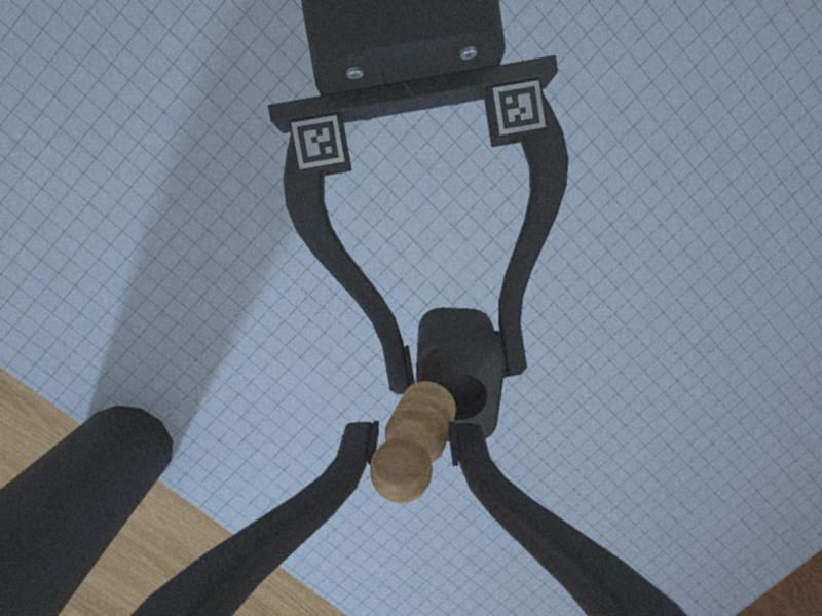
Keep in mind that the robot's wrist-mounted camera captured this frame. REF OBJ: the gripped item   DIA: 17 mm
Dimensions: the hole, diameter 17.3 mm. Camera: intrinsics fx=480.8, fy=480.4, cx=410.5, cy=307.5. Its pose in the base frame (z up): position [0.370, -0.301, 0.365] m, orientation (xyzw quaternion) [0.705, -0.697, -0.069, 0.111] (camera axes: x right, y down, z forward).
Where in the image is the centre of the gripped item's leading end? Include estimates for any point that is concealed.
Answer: (428, 406)
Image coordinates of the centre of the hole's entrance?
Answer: (460, 397)
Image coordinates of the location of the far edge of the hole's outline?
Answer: (462, 419)
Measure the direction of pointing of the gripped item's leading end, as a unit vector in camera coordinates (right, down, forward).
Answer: [0.23, -0.27, 0.93]
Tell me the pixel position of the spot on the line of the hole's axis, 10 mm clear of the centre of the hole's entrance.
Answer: (463, 416)
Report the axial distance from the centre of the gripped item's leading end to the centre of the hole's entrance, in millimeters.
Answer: 6.4
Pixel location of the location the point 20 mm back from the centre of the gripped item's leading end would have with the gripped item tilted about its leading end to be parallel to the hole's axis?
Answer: (430, 448)
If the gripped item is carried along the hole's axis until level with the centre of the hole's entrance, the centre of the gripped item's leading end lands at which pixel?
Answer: (428, 394)
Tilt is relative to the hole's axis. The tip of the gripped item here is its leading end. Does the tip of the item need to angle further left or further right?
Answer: Further left
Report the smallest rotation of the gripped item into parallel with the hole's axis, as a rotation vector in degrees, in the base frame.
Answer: [13, -6, 2]
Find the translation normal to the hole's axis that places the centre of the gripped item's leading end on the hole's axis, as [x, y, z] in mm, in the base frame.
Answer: [-0.8, -10.4, 0.6]
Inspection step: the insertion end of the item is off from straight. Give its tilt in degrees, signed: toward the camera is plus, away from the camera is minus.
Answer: -7.8°
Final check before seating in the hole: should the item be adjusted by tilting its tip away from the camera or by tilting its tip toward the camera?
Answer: It should be adjusted by tilting its tip 7.8° toward the camera.
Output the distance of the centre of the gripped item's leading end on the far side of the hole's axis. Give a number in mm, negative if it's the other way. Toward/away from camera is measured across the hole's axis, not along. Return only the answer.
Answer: -2.1
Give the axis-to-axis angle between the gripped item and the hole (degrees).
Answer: 14.3
